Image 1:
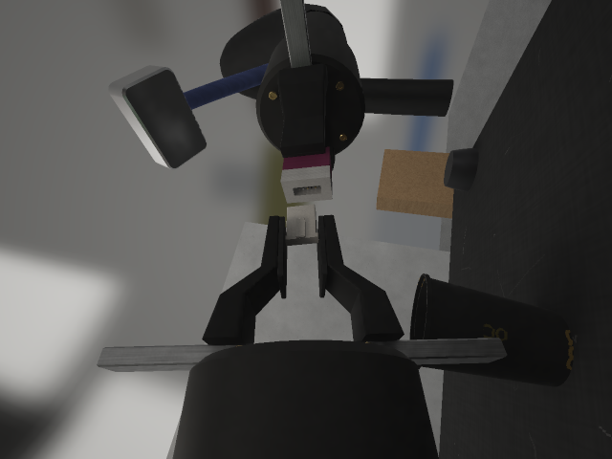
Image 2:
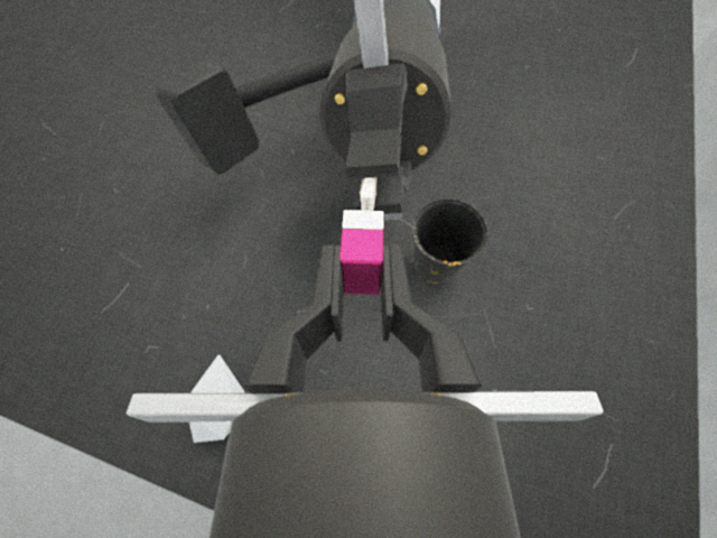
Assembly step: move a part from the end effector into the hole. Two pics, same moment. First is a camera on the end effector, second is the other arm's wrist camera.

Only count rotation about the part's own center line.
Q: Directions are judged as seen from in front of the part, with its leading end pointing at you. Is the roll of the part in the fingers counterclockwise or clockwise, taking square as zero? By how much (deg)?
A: Clockwise, 8.3°
